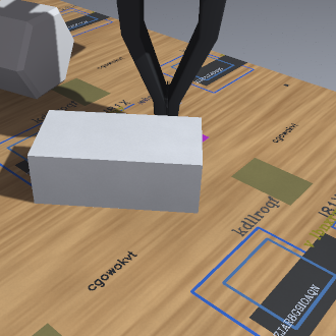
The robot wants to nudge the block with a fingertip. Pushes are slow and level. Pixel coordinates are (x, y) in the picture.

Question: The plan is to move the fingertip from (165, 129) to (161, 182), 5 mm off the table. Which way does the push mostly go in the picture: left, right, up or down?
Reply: down

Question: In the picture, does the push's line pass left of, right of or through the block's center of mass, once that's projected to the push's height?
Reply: Right of it

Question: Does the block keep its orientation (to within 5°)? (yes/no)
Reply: no
